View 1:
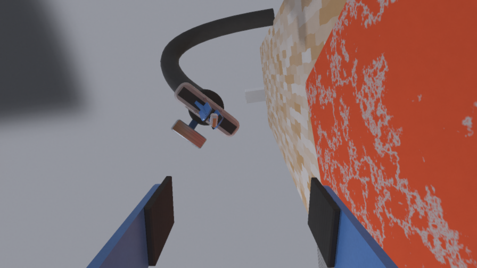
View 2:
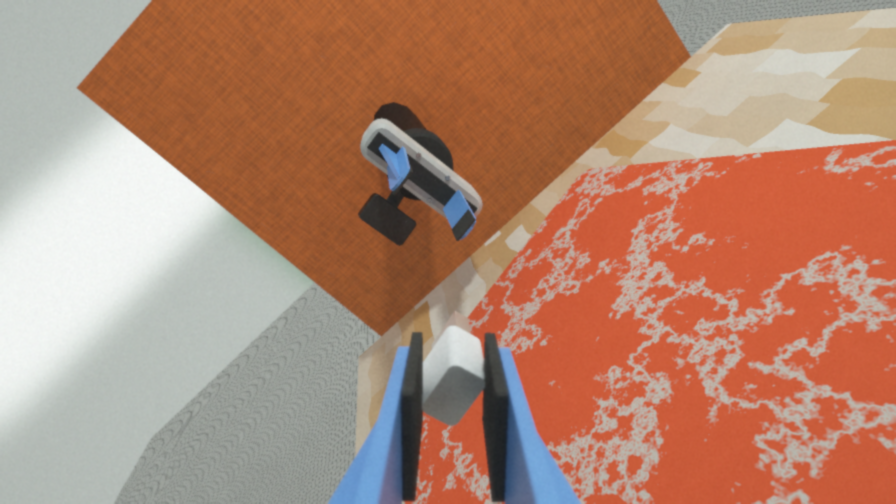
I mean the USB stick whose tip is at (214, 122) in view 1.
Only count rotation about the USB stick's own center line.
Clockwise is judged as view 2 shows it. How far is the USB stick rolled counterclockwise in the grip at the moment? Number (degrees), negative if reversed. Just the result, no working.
-32
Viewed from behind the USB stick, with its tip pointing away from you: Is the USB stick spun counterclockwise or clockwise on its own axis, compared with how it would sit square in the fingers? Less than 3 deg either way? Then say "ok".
Clockwise
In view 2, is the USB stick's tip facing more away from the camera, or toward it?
Away
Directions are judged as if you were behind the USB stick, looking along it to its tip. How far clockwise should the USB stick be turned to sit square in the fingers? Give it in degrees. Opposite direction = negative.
-32
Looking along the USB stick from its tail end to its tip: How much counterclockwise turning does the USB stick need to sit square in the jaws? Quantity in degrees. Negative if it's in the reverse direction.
32
